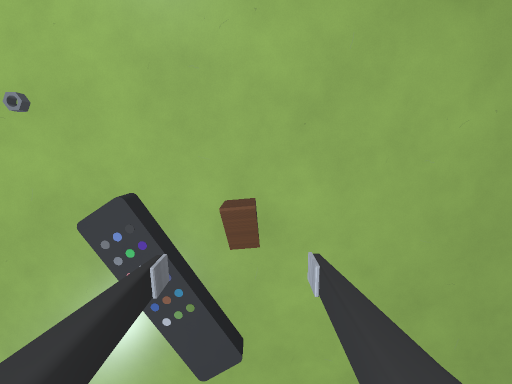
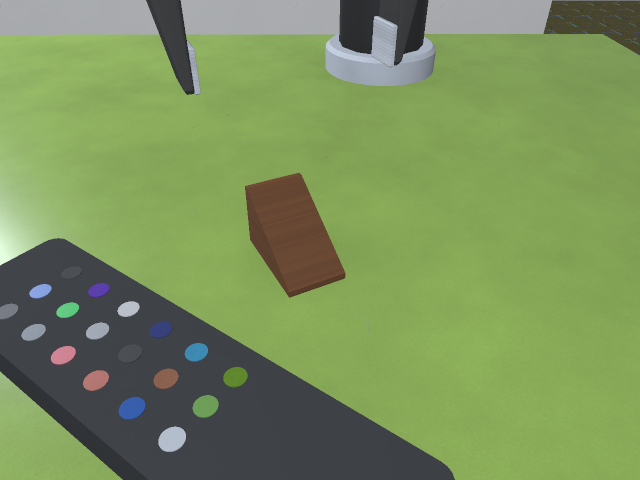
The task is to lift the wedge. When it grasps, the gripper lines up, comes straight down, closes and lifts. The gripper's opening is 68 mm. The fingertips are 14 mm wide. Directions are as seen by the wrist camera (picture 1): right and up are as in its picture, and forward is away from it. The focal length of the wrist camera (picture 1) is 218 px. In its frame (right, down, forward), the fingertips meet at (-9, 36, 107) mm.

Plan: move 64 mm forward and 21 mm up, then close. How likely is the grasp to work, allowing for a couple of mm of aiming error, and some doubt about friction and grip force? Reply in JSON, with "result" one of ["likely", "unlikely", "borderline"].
{"result": "likely"}
